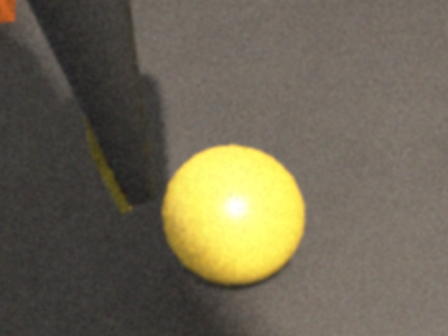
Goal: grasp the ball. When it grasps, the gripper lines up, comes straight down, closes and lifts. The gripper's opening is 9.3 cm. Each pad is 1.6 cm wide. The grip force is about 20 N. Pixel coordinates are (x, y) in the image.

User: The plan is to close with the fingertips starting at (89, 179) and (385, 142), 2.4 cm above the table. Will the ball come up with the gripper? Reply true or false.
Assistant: false
